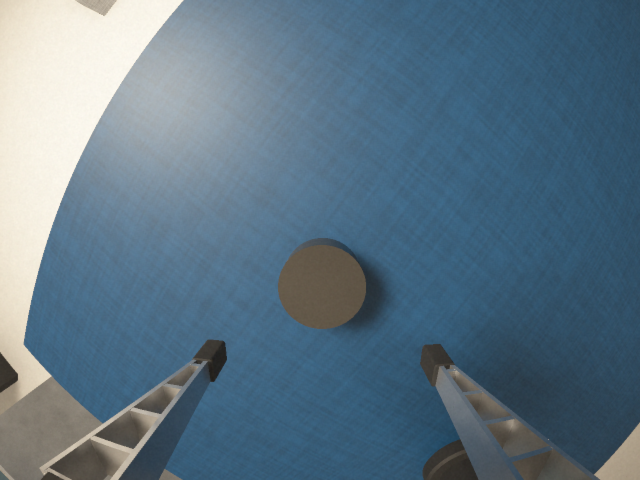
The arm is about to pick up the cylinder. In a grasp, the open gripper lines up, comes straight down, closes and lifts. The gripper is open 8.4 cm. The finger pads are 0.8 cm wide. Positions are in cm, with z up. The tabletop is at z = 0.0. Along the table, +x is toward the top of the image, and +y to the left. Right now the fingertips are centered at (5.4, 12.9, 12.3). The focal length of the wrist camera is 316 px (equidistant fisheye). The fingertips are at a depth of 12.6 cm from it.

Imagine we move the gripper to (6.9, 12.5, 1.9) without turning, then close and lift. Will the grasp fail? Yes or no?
No

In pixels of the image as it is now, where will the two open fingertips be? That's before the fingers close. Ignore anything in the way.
(272, 264) and (388, 266)

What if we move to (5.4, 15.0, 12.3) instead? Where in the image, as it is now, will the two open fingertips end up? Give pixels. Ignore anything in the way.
(182, 346) and (372, 357)

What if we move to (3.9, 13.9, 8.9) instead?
(229, 344) and (383, 349)

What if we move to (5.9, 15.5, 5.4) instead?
(219, 291) and (350, 296)

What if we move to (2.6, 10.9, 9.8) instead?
(281, 376) and (436, 375)
